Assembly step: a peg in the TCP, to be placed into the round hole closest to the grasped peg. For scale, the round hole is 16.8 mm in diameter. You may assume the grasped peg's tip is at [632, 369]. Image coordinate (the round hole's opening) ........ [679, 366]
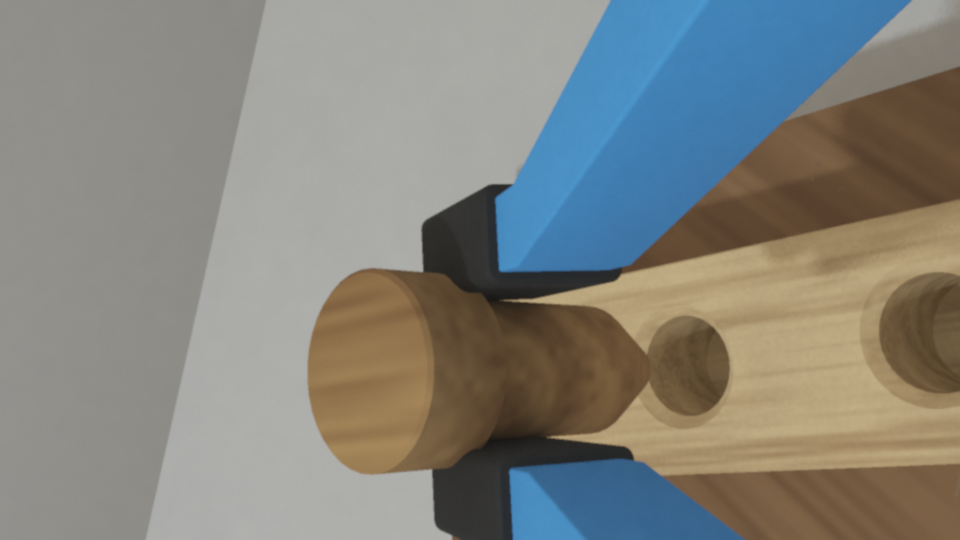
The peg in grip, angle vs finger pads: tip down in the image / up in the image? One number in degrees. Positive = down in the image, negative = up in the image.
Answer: 2

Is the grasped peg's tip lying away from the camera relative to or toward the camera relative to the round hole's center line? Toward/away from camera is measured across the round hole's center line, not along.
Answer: Toward

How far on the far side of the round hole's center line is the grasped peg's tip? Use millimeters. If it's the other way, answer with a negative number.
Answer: -13.7

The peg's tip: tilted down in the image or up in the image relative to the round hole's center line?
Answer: Down
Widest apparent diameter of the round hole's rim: 101 px
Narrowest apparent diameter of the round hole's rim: 83 px
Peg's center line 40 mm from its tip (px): [405, 370]
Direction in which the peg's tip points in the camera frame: [0.72, 0.06, 0.69]
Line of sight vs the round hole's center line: 36°
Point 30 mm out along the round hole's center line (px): [557, 373]

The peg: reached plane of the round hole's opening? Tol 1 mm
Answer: No
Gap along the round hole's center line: 29.7 mm
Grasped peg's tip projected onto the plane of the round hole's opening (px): [751, 362]
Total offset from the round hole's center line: 13.7 mm
